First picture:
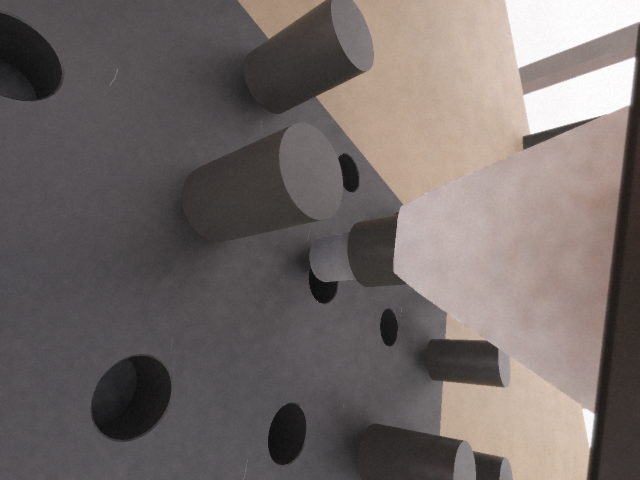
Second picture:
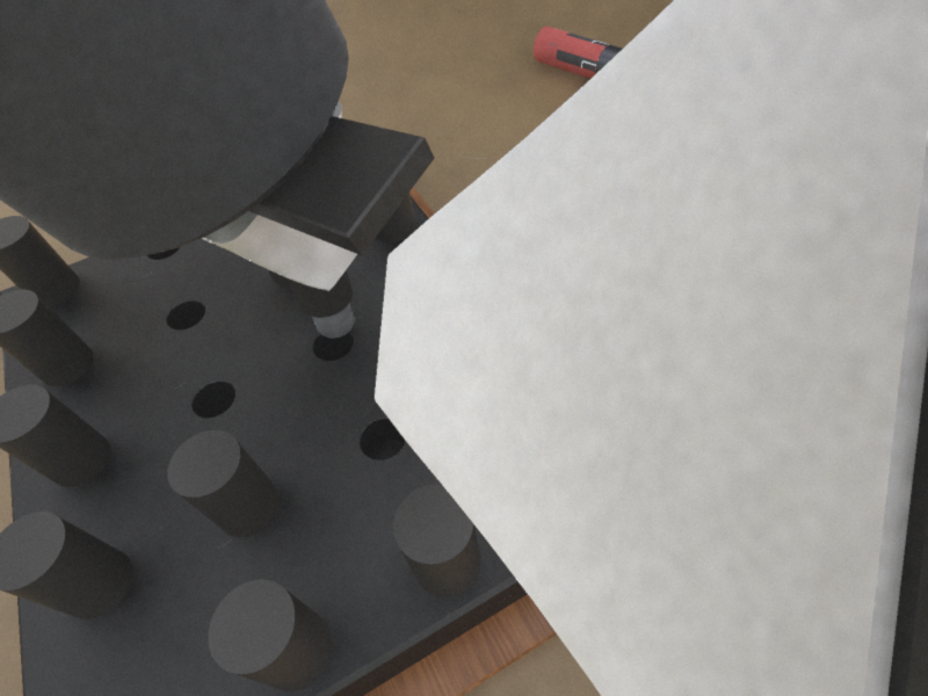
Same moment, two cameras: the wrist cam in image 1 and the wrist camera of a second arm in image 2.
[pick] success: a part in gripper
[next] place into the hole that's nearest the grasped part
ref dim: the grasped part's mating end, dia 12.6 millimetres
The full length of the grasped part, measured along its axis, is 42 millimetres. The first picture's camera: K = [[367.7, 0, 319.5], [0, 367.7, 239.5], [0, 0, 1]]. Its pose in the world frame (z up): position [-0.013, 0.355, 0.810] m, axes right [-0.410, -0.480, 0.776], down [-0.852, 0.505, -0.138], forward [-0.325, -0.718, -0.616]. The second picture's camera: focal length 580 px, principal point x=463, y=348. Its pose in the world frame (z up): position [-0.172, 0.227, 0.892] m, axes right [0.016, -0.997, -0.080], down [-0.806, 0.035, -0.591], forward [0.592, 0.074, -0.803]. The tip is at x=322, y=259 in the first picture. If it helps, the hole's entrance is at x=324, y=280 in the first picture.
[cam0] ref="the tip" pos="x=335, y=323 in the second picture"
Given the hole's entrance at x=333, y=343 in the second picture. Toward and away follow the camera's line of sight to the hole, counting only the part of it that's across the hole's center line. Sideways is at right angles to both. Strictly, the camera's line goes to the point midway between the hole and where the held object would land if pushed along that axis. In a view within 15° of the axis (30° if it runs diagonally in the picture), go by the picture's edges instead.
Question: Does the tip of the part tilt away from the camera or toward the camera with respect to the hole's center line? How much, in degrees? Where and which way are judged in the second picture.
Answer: 1° away

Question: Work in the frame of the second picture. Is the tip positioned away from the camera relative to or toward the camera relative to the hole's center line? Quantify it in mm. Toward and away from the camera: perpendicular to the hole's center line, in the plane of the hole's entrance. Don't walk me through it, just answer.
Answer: 5.6 mm away
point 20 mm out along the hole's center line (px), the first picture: x=384, y=274
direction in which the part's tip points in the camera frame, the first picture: [-0.79, 0.14, 0.59]
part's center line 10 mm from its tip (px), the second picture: x=328, y=304
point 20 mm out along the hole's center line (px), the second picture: x=315, y=304
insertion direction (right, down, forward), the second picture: [0.08, 0.59, 0.80]
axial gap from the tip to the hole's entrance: 2.5 mm
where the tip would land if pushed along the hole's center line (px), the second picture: x=337, y=328
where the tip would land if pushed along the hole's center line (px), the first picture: x=316, y=260

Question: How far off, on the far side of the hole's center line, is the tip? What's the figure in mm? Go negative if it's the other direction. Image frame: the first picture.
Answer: -2.8

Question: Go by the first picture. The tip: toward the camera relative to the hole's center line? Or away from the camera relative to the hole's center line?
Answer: toward
